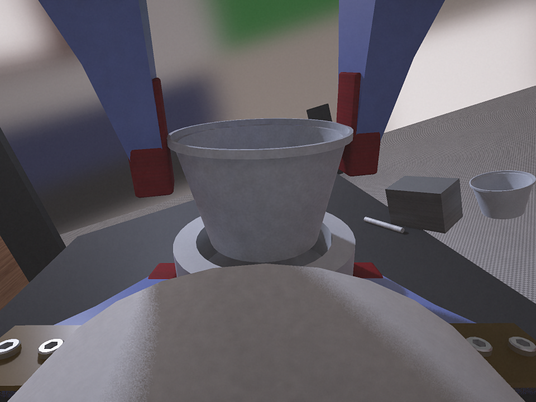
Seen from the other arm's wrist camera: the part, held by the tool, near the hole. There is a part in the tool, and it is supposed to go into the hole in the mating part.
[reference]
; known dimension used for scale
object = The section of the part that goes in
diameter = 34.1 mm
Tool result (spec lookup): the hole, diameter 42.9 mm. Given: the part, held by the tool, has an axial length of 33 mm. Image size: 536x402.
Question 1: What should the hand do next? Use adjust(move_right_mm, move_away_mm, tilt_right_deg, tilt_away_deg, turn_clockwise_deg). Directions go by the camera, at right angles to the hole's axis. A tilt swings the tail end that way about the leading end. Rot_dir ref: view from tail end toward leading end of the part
adjust(0.0, -0.2, 0, 0, 0)
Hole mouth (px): [264, 234]
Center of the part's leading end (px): [264, 233]
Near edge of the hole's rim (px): [265, 272]
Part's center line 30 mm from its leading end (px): [260, 140]
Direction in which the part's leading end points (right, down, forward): [0.03, 0.93, 0.36]
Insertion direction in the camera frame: [0.03, 0.93, 0.37]
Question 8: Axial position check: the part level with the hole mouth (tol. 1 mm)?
Yes
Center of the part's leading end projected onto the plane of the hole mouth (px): [264, 234]
